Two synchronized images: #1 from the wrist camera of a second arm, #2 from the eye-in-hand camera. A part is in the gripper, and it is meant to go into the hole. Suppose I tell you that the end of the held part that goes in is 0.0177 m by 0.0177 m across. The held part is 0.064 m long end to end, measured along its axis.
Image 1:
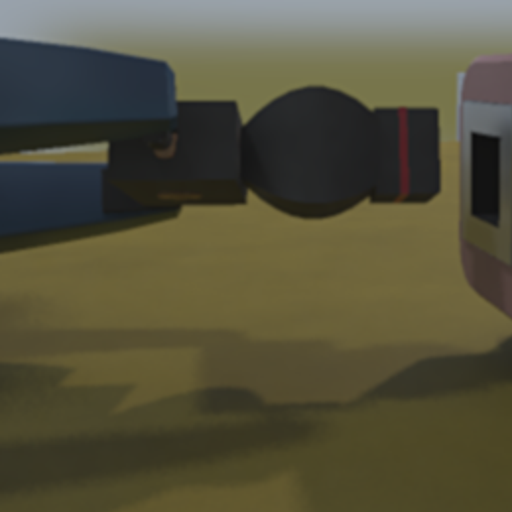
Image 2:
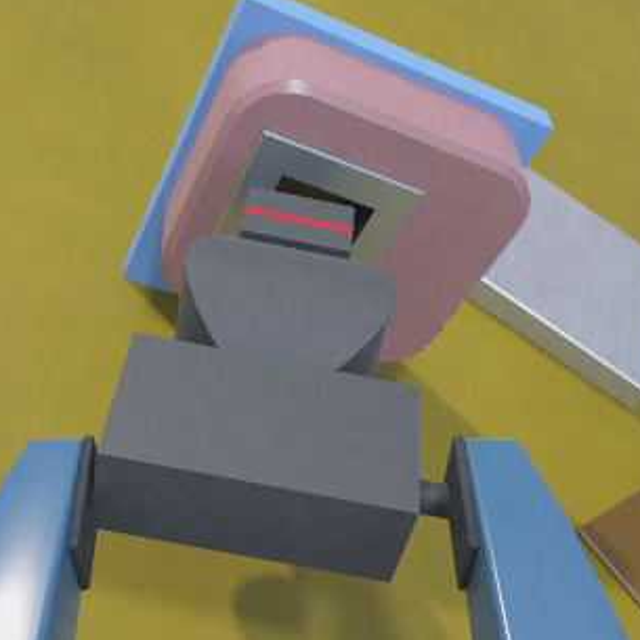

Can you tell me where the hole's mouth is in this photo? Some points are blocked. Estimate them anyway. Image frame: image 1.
[484, 177]

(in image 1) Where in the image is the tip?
[434, 157]

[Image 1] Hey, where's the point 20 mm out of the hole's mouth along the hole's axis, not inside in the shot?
[391, 180]

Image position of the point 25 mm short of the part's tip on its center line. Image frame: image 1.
[316, 157]

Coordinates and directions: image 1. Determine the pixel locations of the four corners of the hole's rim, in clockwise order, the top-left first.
[471, 131], [500, 136], [499, 229], [470, 214]

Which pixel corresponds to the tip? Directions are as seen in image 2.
[293, 238]

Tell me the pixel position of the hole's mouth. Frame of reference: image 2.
[307, 230]

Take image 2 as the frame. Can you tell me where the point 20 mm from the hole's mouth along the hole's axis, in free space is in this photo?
[311, 303]

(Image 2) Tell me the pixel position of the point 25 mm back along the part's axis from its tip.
[279, 330]

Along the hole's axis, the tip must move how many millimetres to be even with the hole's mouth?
9.6 mm

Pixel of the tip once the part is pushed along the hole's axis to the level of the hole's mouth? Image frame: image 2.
[292, 204]

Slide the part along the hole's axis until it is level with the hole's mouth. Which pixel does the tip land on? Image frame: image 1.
[477, 156]

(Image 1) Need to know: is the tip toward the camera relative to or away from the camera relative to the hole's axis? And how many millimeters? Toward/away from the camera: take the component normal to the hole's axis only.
4.5 mm away

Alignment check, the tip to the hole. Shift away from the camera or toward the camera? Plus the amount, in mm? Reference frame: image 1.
4.5 mm toward

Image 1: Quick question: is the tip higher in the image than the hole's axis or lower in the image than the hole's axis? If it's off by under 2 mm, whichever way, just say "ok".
Higher

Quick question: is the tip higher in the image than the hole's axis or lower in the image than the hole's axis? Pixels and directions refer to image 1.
Higher

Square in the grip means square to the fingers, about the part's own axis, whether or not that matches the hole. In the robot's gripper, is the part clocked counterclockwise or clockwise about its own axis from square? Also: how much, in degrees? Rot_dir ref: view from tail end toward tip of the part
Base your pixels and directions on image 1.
9° clockwise

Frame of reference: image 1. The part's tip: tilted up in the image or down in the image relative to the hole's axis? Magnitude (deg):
1° down

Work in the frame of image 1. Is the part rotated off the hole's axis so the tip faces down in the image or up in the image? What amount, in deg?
1° down

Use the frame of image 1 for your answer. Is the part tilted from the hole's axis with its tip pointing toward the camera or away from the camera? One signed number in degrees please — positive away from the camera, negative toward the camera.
-7

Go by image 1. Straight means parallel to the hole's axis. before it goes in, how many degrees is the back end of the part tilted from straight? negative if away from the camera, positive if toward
-7°

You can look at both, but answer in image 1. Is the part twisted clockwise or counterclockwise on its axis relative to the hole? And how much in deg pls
15° counterclockwise

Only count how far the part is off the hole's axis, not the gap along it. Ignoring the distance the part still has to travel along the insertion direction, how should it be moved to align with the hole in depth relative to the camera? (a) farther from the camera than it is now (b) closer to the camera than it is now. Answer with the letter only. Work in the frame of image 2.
a

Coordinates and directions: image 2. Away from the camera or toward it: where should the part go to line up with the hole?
Away from it
